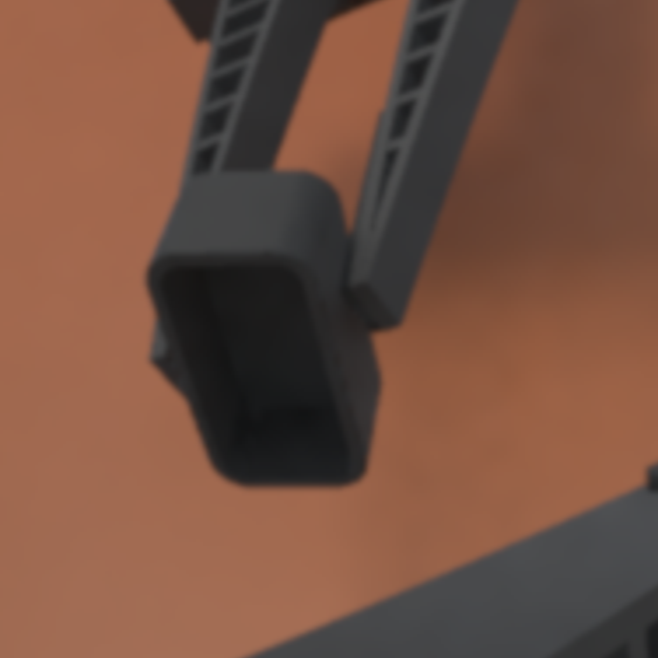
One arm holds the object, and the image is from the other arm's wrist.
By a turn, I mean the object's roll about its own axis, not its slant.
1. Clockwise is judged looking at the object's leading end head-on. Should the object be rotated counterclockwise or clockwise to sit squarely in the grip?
Counterclockwise
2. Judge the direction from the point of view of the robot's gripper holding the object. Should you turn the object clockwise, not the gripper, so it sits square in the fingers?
Yes
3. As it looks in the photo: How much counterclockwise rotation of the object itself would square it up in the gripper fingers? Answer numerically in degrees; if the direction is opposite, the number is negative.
21
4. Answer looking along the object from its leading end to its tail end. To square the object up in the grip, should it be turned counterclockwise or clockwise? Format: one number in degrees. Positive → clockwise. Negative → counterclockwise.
-21
